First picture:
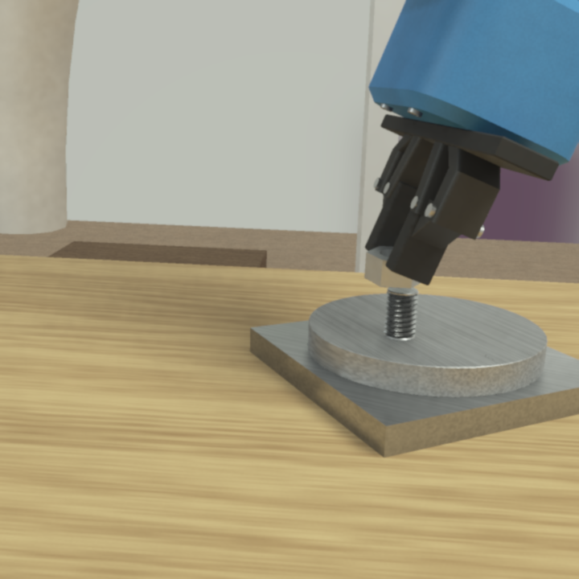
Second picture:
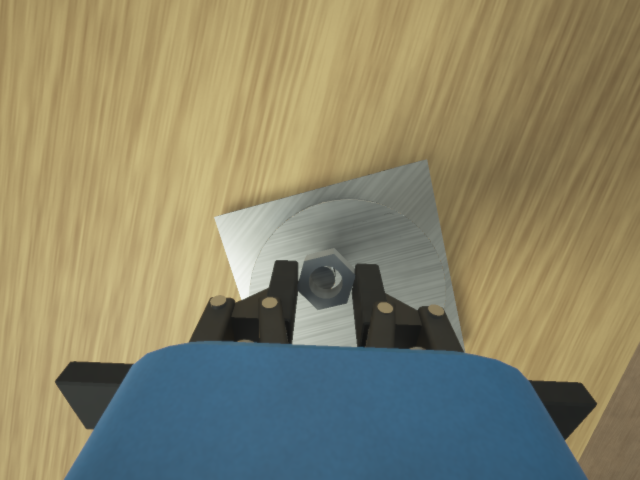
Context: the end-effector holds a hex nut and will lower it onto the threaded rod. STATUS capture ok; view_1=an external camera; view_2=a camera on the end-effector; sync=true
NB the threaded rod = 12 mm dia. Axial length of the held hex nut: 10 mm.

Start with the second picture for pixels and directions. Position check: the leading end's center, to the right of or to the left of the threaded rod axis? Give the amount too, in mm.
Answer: Right, 2.1 mm
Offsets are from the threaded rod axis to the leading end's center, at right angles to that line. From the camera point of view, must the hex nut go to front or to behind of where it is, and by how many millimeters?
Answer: To behind, 2.9 mm
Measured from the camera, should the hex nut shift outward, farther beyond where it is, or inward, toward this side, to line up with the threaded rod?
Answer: Outward
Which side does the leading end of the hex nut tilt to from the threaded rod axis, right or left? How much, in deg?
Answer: Right, 3°
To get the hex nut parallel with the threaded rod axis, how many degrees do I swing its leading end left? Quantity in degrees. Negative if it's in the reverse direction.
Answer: 3
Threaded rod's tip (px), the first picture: (402, 289)
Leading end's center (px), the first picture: (394, 280)
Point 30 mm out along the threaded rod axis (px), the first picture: (408, 209)
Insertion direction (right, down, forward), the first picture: [-0.03, 0.96, 0.27]
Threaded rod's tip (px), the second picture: (321, 279)
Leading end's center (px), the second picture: (326, 274)
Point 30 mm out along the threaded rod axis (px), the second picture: (322, 308)
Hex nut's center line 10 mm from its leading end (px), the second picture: (325, 282)
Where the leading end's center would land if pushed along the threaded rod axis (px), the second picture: (326, 272)
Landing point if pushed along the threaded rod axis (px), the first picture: (393, 288)
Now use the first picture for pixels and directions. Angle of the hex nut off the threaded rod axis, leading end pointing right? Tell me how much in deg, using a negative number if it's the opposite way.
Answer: -1
